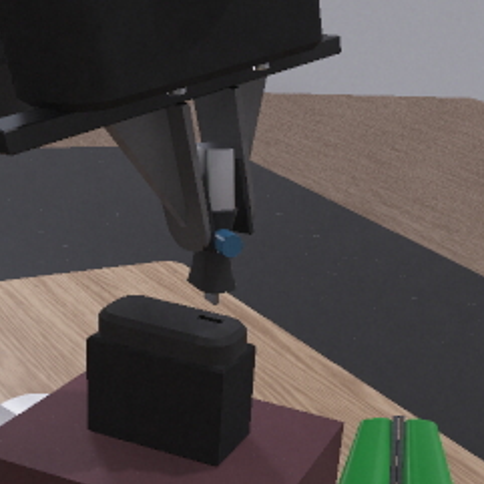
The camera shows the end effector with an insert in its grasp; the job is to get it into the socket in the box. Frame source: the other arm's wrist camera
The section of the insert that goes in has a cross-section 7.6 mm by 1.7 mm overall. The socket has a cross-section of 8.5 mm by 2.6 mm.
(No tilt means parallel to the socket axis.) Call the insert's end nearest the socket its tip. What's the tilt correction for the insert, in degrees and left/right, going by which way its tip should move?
2° left
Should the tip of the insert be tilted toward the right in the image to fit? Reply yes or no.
no
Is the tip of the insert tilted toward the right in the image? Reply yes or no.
yes
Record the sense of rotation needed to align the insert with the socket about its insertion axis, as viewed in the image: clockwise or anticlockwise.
anticlockwise
